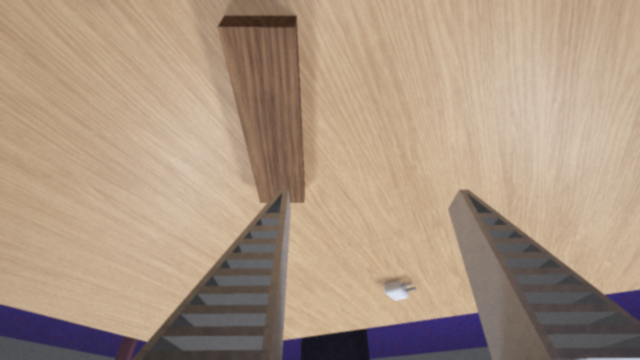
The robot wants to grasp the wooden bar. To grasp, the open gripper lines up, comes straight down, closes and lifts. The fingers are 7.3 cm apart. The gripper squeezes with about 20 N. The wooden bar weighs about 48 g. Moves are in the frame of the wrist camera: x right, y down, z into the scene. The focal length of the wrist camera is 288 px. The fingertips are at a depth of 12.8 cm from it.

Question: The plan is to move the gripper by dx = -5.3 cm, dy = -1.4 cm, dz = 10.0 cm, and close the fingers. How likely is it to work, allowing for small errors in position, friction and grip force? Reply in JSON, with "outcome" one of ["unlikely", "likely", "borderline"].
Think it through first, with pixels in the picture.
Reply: Open fingertips: [236, 173] and [328, 173]
Their height above the table: 0.6 cm
Way in: clear.
The fingers overlap it by 1.0 cm from their tips.
Width at the pads: 3.7 cm
Once gripped, the pads press on it head-on.
Weight: about 48 g
Center of mass: [274, 131], 4.4 cm horizontally from the middle of where it's gripped
The pads can hold that.
Answer: {"outcome": "likely"}

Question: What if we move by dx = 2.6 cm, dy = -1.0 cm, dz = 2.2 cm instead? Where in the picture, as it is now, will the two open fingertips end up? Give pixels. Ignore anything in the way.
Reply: [343, 177] and [482, 177]

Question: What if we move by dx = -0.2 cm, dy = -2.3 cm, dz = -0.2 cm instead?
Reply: [285, 146] and [451, 146]

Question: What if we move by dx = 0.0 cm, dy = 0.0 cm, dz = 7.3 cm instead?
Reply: [300, 192] and [405, 192]

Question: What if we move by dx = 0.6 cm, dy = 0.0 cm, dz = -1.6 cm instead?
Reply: [301, 202] and [487, 202]

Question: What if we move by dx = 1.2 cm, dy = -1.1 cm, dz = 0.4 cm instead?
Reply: [317, 176] and [476, 176]

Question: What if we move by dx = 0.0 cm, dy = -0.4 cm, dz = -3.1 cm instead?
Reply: [280, 194] and [495, 194]

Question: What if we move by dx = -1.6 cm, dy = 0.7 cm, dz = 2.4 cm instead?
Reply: [264, 210] and [402, 209]
